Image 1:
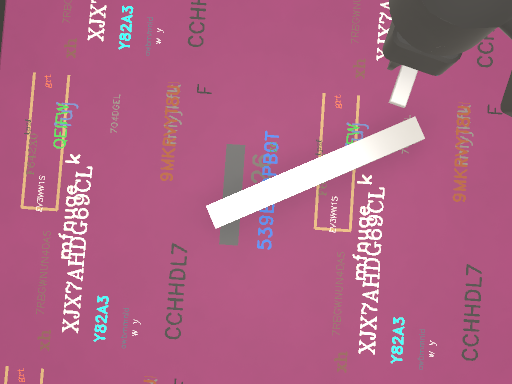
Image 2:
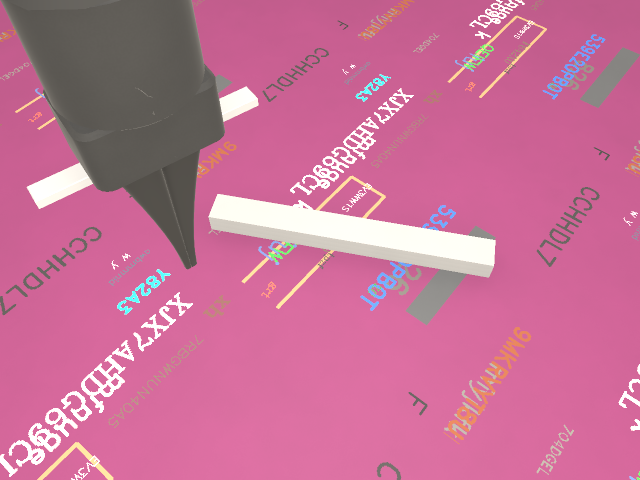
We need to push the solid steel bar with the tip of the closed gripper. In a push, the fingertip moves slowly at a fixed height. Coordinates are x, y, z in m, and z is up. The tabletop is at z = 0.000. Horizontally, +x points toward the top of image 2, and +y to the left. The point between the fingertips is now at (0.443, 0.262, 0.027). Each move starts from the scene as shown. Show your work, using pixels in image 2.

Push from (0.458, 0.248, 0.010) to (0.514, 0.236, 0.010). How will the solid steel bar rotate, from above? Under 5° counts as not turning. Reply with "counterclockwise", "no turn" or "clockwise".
Center of mass: (349, 234)
Path: (216, 261) to (239, 198)
Looking along the push, its line passes 0.088 m left of the center of mass.
Pushing on the left turns it clockwise.
Answer: clockwise

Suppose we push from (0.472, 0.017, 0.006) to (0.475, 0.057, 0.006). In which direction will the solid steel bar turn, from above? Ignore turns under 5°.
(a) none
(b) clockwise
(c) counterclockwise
Center of mass: (349, 234)
Path: (539, 247) to (482, 243)
The line of the push goes through the center of mass.
That leaves almost no lever to turn it.
Answer: a

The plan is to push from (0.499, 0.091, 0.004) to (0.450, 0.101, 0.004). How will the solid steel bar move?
Center of mass: (349, 234)
Path: (432, 218) to (425, 274)
Looking along the push, its line passes 0.058 m left of the center of mass.
Pushing on the left turns it clockwise.
Answer: It slides, and turns clockwise by about 15° (seen from above).

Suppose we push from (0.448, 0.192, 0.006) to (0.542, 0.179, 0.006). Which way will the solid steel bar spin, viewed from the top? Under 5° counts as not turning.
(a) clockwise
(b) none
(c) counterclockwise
Center of mass: (349, 234)
Path: (296, 275) to (314, 173)
Looking along the push, its line passes 0.033 m left of the center of mass.
Pushing on the left turns it clockwise.
Answer: a
